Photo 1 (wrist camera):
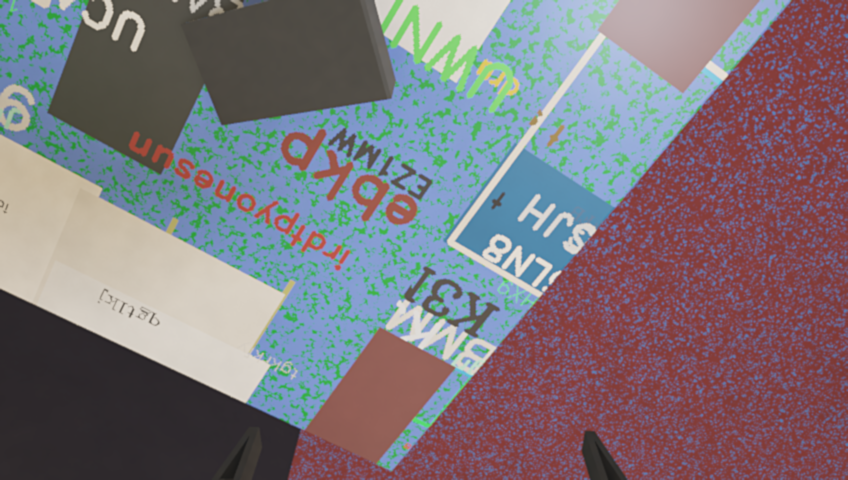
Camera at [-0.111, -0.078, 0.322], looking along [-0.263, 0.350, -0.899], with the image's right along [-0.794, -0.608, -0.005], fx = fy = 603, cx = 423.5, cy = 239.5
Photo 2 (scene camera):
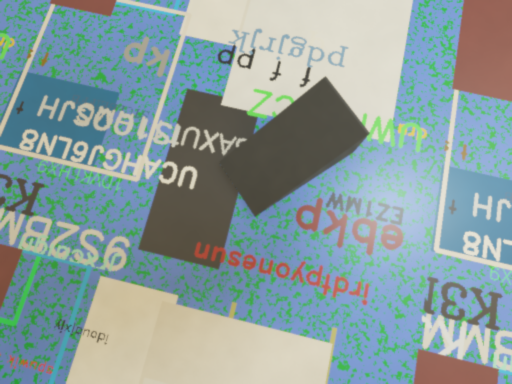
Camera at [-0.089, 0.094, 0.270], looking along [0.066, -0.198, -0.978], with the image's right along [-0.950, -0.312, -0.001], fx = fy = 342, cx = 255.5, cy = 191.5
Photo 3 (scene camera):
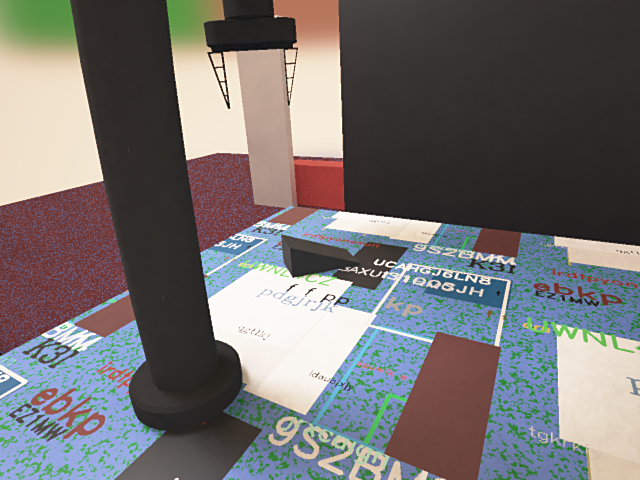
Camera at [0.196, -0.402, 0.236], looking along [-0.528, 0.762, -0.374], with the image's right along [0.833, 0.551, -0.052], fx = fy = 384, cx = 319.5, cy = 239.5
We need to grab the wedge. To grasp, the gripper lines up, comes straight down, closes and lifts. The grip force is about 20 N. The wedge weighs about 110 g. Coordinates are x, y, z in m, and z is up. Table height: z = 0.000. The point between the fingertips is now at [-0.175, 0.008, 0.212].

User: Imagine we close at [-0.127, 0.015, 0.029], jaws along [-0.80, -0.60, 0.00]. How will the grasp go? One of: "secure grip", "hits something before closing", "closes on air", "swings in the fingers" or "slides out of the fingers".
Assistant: closes on air
